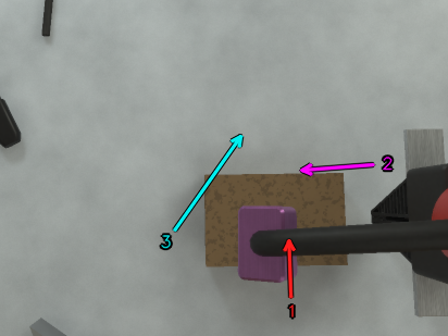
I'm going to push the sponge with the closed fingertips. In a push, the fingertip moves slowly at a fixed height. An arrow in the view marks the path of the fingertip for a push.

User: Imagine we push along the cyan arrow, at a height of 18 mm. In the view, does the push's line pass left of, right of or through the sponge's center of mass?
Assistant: Left of it

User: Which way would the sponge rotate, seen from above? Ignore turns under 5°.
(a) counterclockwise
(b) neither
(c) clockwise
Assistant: c
